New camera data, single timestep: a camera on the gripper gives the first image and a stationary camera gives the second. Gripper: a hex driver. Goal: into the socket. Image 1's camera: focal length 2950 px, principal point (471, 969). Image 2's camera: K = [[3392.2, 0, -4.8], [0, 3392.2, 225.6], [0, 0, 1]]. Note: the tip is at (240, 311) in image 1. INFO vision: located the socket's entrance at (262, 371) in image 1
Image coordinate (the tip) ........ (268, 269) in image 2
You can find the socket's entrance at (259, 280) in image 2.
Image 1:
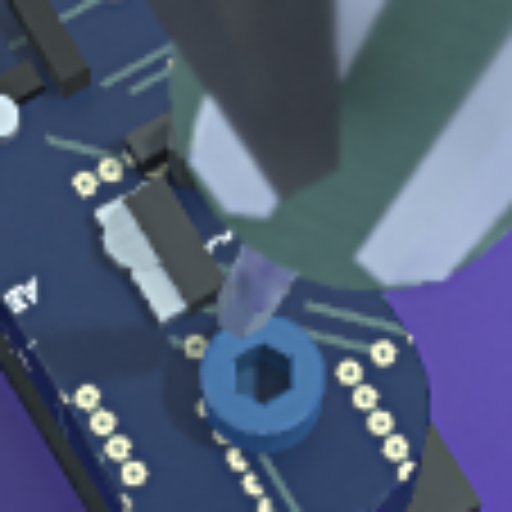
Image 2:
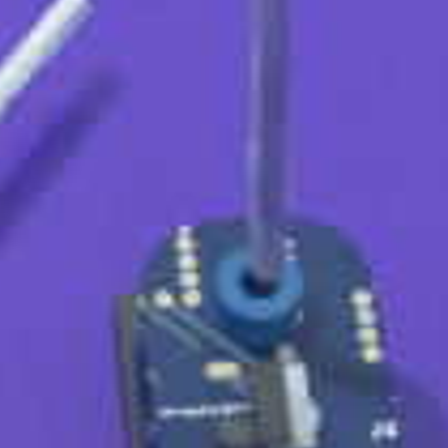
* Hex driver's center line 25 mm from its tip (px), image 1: (285, 233)
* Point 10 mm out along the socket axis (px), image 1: (262, 330)
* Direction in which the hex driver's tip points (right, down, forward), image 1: [-0.19, -0.02, 0.98]
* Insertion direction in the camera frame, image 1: [-0.07, 0.09, 0.99]
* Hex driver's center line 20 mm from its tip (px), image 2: (270, 140)
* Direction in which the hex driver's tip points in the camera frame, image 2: [0.05, 0.66, 0.75]
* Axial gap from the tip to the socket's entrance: 6.8 mm
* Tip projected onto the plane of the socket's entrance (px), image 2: (264, 303)
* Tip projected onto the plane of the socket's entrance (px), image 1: (240, 340)
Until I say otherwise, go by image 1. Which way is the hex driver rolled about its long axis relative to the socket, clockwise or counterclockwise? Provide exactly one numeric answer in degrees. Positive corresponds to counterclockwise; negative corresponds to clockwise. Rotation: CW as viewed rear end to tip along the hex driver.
-1
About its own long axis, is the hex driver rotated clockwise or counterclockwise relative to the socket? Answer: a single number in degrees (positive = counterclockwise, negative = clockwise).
-1
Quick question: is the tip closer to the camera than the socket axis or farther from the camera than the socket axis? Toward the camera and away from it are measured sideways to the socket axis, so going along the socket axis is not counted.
Farther
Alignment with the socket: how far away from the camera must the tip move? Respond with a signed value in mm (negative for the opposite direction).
-2.4
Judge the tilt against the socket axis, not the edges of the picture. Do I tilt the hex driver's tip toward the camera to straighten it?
Yes.
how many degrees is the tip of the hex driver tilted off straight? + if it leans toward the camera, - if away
-6°
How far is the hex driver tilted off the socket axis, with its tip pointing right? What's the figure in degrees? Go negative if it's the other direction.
-7
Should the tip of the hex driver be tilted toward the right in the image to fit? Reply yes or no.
yes
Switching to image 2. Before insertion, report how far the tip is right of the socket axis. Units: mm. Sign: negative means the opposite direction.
0.8
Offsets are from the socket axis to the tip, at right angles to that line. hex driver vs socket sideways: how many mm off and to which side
0.8 mm, right
